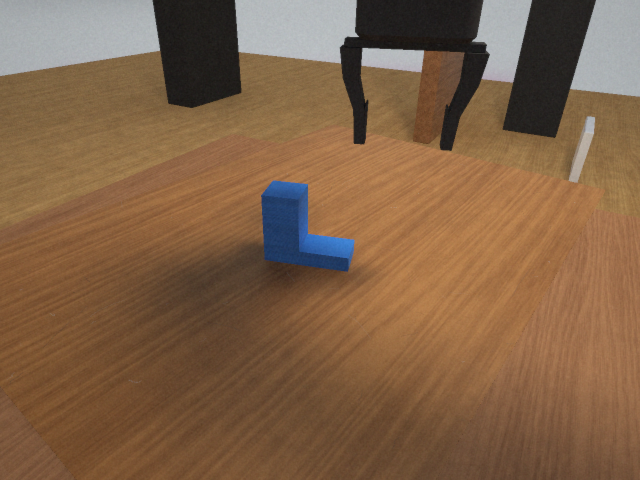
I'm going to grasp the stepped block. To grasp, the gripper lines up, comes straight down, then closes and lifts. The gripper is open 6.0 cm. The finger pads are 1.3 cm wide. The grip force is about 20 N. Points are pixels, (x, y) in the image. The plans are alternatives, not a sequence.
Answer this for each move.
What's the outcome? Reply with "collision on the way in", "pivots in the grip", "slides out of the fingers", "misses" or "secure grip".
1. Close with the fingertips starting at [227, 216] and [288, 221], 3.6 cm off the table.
collision on the way in
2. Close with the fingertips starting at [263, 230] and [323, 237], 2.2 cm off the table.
secure grip
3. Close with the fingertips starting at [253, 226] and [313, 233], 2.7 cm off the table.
secure grip
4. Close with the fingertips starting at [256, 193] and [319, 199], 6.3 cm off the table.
secure grip
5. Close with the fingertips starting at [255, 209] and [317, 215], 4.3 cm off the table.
secure grip
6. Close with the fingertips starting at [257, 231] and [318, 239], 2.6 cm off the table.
secure grip
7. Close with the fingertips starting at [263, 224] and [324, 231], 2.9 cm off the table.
secure grip
